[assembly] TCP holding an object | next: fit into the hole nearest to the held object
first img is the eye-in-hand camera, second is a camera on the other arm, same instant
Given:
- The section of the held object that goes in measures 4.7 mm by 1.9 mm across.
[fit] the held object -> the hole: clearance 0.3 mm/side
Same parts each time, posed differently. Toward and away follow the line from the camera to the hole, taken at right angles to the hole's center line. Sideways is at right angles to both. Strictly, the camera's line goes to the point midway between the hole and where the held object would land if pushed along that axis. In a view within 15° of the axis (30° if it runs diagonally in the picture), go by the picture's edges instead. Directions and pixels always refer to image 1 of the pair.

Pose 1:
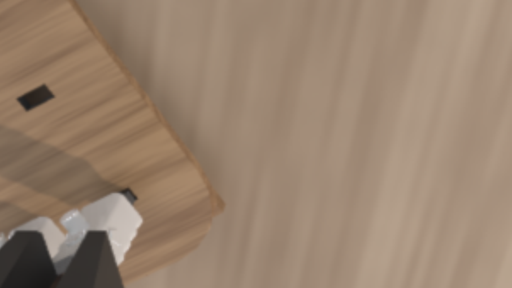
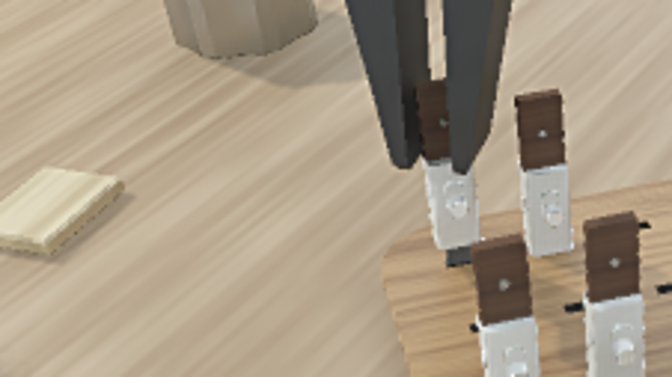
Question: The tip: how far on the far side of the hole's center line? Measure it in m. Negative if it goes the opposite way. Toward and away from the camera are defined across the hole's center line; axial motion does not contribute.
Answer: +0.0001
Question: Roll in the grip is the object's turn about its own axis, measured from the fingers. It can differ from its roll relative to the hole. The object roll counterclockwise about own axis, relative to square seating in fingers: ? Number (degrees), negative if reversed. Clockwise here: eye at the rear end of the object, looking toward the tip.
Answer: +26.1
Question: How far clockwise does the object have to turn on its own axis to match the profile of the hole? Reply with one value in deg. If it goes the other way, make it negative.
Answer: 0.0
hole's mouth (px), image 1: (119, 199)

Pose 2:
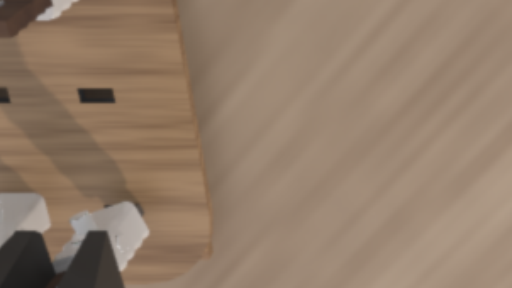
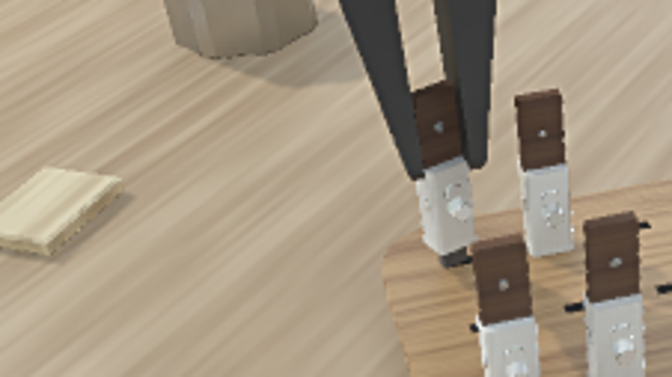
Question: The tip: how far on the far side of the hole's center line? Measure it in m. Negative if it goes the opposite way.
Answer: -0.0009
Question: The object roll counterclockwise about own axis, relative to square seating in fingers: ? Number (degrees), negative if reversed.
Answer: +19.6
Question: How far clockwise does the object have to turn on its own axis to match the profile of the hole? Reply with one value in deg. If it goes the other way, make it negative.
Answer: +19.6
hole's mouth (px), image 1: (121, 211)
